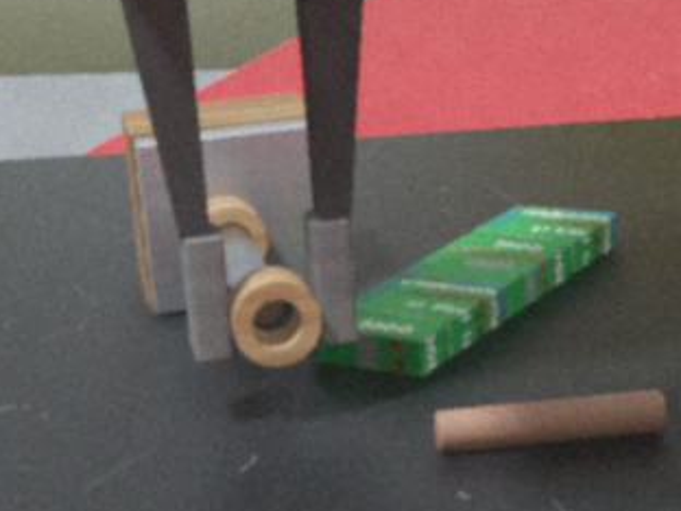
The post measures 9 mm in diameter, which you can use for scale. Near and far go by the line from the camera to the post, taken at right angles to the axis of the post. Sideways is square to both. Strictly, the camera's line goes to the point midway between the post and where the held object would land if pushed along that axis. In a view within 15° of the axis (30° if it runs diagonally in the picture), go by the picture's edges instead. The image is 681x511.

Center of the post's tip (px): x=261, y=303
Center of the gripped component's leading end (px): x=269, y=307
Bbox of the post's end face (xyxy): [240, 282, 283, 324]
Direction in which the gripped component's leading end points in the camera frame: [-0.15, -0.31, 0.94]
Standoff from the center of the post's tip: 8.4 mm
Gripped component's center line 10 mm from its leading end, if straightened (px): x=277, y=322
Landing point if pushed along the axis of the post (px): x=263, y=295
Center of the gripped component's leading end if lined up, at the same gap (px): x=268, y=315
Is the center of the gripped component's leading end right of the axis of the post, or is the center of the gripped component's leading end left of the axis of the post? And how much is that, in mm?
Right, 1.0 mm
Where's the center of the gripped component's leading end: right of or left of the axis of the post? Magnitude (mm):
Right, 1.0 mm
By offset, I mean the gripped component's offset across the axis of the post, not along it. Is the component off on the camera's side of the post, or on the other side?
the camera's side
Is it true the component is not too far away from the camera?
Yes
